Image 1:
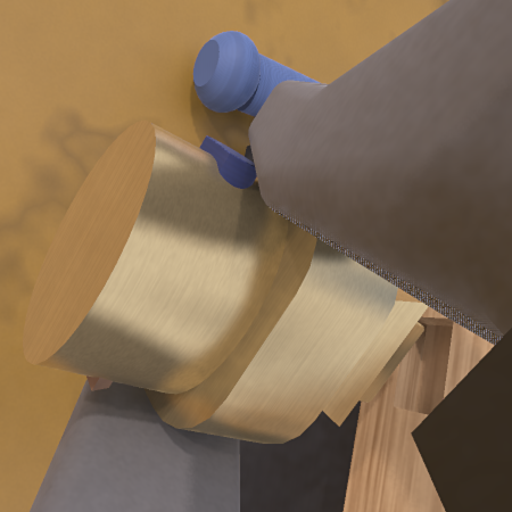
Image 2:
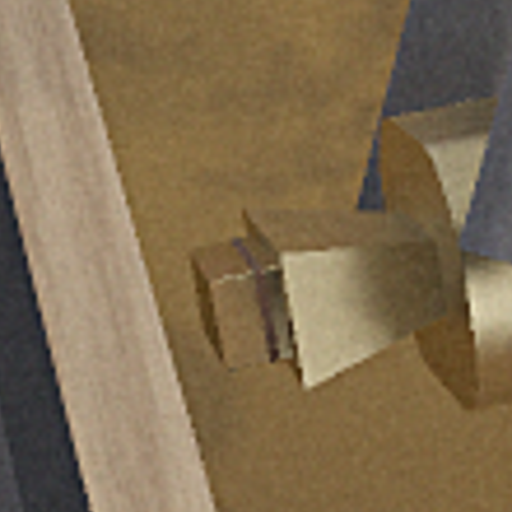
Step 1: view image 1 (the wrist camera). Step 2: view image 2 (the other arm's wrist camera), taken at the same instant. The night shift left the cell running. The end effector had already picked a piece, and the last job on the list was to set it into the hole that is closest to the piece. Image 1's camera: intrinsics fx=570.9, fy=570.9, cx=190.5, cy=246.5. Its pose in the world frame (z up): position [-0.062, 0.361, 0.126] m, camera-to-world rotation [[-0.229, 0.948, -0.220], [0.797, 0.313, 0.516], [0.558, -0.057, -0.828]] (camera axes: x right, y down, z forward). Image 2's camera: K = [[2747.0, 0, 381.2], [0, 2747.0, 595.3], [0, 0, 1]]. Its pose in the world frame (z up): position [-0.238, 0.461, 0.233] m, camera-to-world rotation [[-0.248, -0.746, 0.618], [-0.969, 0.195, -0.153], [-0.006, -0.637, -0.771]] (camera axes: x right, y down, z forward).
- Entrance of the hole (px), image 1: (422, 363)
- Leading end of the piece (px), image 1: (381, 351)
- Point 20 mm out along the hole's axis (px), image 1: (337, 333)
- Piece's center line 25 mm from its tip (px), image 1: (267, 310)
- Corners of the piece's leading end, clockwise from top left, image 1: (391, 302), (424, 329), (371, 401), (342, 370)
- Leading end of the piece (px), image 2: (206, 308)
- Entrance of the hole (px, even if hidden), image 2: (127, 295)
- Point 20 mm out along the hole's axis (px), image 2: (359, 253)
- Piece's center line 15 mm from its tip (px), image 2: (377, 272)
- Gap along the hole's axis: 7 mm
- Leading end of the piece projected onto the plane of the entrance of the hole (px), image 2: (130, 322)
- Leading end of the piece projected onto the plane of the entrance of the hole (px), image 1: (406, 360)
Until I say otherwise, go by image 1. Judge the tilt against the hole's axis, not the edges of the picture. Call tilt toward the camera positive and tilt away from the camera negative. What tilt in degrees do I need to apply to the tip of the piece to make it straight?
+2.1°
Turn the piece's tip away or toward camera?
toward
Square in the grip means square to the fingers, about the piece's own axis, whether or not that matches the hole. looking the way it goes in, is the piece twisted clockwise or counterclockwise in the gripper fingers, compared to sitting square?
counterclockwise
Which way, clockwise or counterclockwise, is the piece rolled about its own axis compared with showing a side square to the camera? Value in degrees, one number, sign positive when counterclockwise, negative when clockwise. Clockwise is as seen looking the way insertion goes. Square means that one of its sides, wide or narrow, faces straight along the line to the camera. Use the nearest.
-20.4
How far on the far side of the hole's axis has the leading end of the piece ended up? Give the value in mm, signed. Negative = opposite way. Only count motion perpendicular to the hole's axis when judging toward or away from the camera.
3
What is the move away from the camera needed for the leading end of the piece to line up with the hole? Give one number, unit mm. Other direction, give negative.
-3
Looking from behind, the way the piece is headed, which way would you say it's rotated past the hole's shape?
Clockwise.
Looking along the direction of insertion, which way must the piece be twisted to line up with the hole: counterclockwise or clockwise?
counterclockwise
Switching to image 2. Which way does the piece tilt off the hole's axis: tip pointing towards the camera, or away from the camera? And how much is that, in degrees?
1.4° away
